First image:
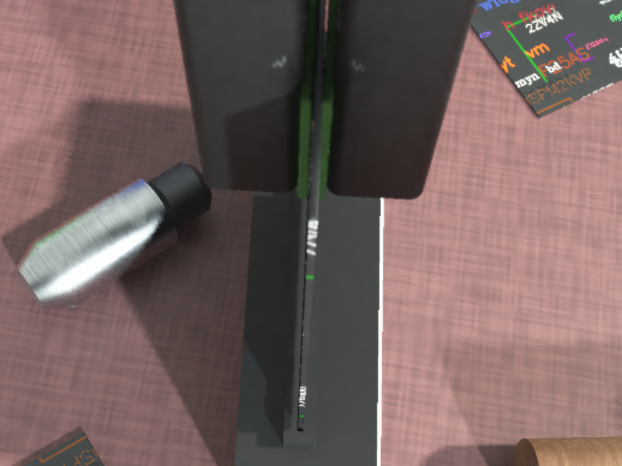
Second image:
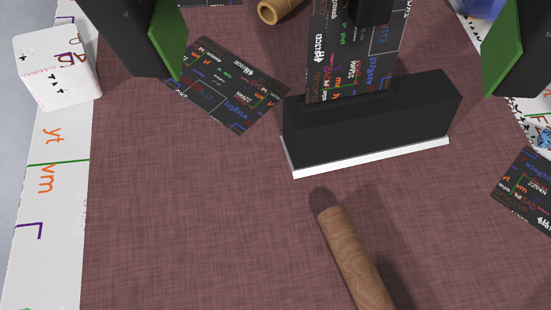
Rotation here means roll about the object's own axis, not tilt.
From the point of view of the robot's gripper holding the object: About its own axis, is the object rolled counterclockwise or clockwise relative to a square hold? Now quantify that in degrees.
1 degree counterclockwise

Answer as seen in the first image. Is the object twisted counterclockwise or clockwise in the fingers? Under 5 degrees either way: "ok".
ok
